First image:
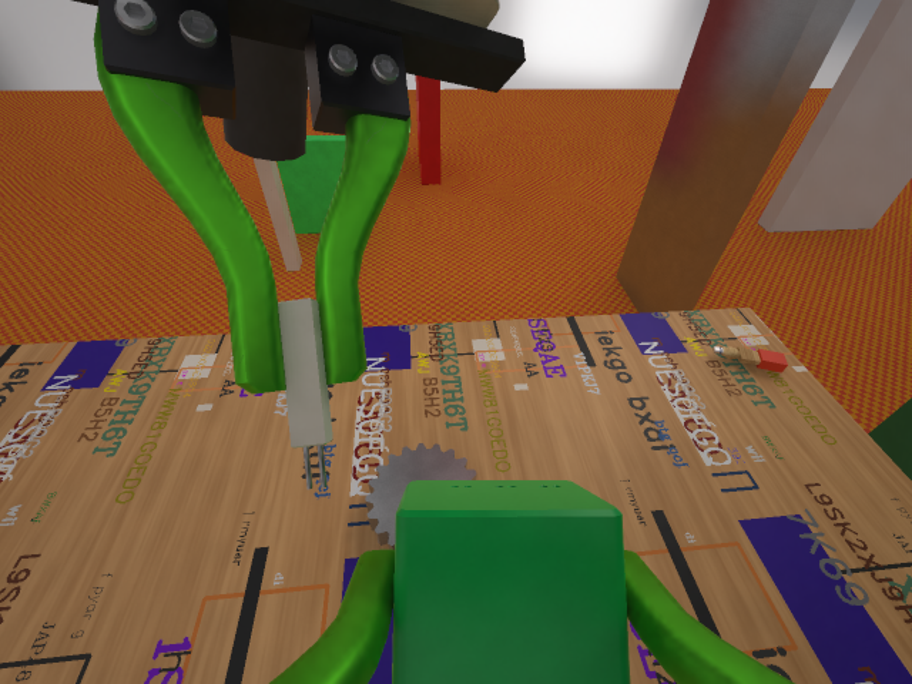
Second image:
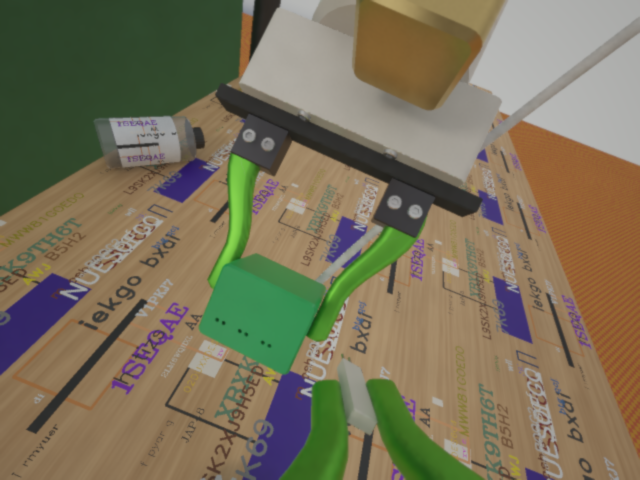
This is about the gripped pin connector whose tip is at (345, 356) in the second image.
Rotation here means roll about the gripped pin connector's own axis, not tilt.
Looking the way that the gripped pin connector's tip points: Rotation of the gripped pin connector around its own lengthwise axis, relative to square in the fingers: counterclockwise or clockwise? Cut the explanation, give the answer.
Clockwise

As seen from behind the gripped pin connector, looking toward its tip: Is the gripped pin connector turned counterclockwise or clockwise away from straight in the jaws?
Clockwise

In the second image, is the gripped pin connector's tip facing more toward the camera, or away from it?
Away

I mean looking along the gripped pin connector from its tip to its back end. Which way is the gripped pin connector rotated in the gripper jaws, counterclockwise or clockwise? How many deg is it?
Counterclockwise, 31°
